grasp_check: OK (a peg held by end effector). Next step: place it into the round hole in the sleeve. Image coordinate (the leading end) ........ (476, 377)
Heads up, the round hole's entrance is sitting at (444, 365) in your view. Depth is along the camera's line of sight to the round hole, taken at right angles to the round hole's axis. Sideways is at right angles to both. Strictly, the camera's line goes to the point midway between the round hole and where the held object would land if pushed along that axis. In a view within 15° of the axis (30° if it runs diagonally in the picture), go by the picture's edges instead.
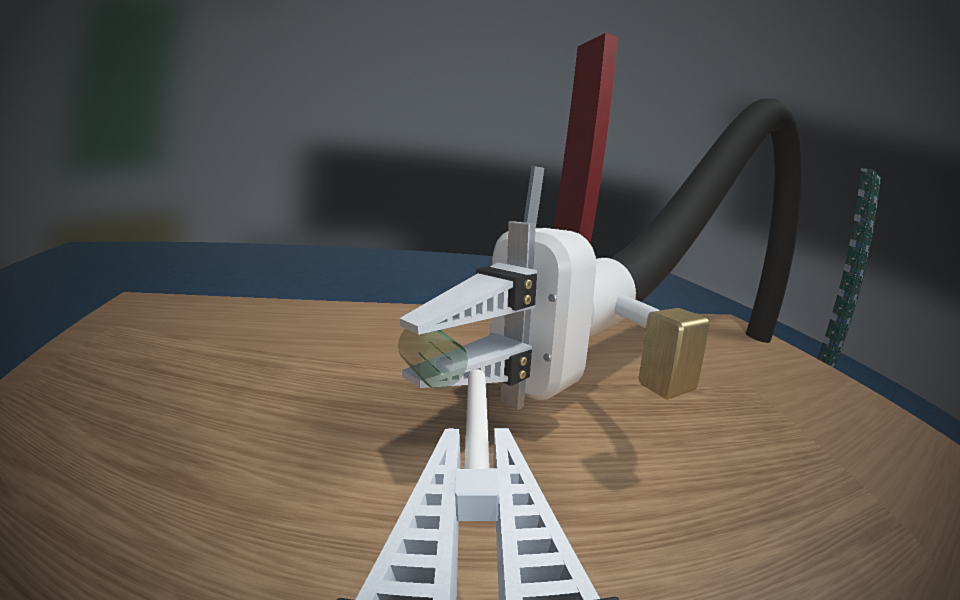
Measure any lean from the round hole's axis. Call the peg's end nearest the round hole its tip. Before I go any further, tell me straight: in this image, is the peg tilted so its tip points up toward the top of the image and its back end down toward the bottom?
Yes

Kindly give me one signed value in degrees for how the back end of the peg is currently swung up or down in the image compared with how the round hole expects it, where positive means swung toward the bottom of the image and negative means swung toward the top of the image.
+21°

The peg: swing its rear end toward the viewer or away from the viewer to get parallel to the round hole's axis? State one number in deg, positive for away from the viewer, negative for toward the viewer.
21

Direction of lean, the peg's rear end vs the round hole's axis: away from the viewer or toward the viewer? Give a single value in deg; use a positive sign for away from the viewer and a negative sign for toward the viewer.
-21
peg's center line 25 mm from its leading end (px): (476, 413)
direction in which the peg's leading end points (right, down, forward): [-0.01, -0.27, 0.96]
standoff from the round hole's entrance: 22.2 mm
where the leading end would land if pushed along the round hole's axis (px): (449, 355)
